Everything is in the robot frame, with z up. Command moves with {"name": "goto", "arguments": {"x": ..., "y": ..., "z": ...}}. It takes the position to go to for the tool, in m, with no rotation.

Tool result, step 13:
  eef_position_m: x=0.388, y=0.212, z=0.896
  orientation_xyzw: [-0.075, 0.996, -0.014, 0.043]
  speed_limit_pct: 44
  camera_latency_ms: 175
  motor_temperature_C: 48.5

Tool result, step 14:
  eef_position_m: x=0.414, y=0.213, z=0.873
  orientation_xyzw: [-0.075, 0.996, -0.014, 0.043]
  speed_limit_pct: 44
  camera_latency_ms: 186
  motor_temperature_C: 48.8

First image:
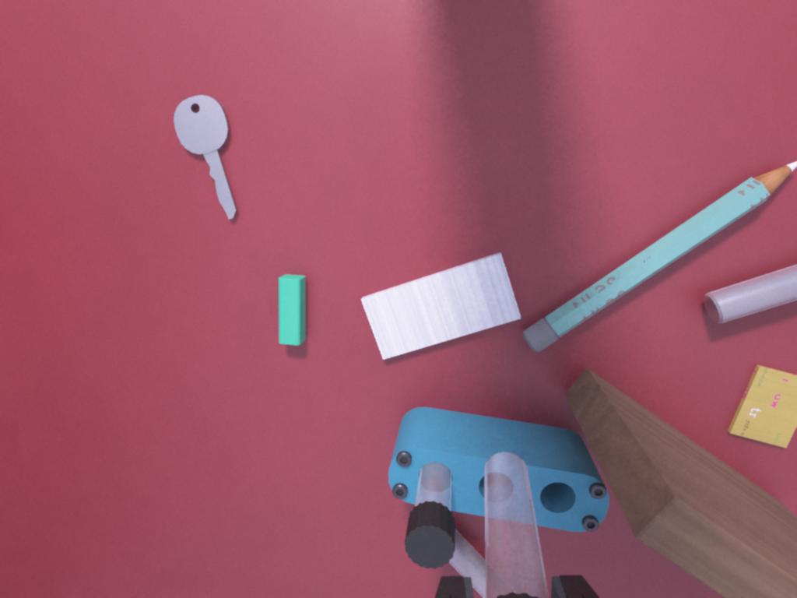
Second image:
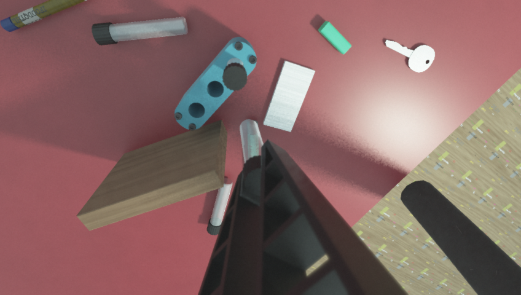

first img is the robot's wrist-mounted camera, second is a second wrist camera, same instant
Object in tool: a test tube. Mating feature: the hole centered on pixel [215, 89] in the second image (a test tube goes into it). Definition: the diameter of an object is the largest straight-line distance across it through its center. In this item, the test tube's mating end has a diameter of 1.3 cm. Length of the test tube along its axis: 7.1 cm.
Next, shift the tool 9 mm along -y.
{"name": "goto", "arguments": {"x": 0.414, "y": 0.204, "z": 0.873}}
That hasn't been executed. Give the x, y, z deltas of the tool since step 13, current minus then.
x=0.026, y=0.001, z=-0.023
